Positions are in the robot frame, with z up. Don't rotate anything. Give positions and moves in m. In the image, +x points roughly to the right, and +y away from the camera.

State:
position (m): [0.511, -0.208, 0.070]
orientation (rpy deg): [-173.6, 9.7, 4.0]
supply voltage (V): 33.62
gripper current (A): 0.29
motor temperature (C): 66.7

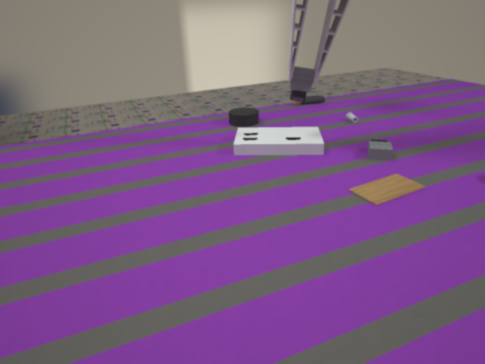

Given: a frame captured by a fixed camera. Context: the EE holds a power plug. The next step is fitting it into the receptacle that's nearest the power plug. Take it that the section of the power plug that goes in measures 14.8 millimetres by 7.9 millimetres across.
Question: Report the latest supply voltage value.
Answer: 33.62 V
